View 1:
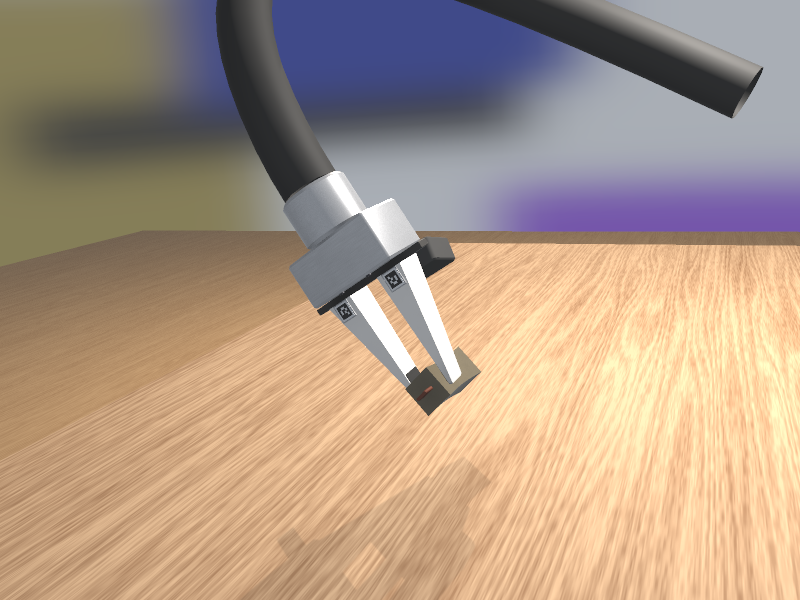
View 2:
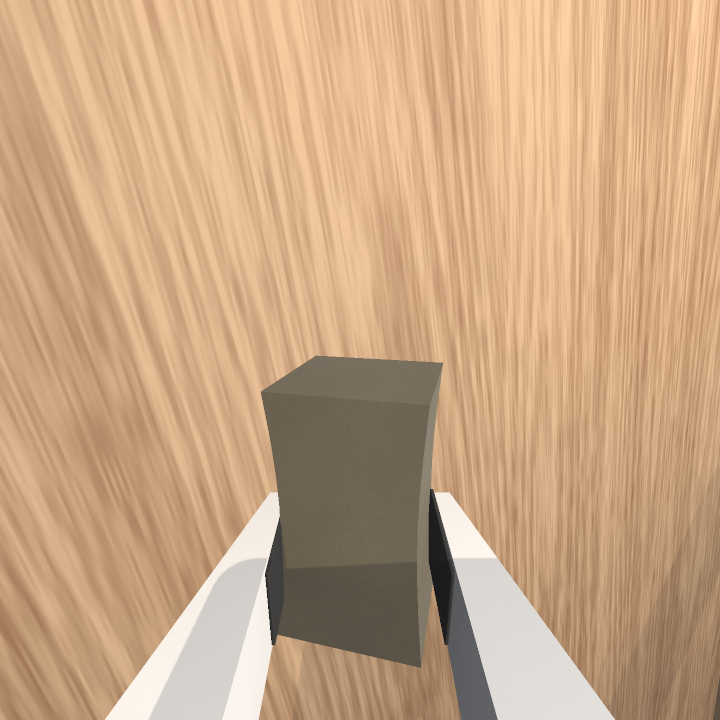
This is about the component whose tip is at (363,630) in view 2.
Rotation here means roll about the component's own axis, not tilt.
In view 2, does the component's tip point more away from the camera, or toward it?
Away
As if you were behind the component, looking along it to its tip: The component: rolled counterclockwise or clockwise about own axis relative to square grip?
Clockwise
